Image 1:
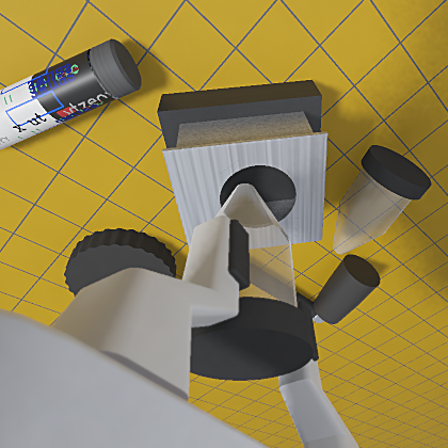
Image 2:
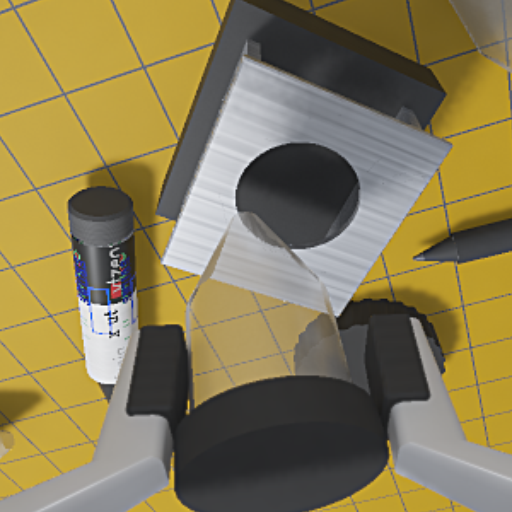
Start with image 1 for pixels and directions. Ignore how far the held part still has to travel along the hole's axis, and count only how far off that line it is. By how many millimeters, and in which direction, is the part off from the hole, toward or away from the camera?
11 mm toward the camera
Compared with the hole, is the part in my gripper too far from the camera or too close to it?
It's too close to the camera.
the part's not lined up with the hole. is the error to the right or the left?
to the left
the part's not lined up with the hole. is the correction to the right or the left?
to the right
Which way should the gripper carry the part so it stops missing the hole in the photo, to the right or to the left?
It should carry it to the right.
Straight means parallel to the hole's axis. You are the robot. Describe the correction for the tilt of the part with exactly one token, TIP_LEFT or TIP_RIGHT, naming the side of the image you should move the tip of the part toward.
TIP_LEFT
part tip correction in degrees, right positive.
-5
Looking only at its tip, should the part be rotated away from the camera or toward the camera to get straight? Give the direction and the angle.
Away from the camera, 9°
